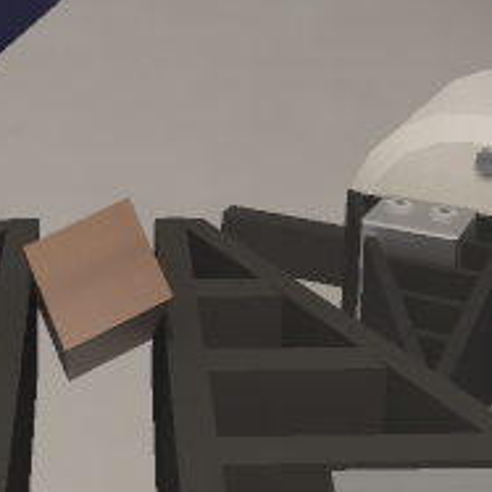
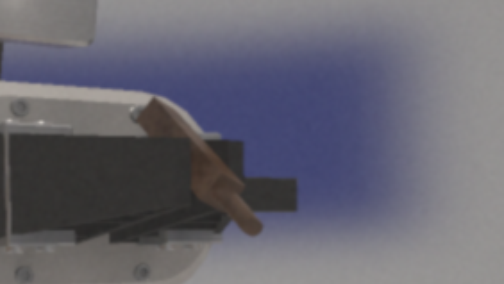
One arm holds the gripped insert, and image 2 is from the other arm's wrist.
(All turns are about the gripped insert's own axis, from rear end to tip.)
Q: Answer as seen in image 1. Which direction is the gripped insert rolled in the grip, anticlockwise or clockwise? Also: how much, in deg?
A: Anticlockwise, 25 degrees
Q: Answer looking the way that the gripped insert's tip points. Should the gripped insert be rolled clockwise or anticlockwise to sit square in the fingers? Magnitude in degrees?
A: Clockwise, 25 degrees
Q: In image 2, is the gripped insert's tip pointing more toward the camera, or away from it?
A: Toward
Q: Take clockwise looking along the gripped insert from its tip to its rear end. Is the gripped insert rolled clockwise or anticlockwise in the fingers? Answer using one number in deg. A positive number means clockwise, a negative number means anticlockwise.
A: +25
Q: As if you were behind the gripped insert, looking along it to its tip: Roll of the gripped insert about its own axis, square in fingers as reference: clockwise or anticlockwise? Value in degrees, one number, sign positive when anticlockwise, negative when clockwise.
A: +25
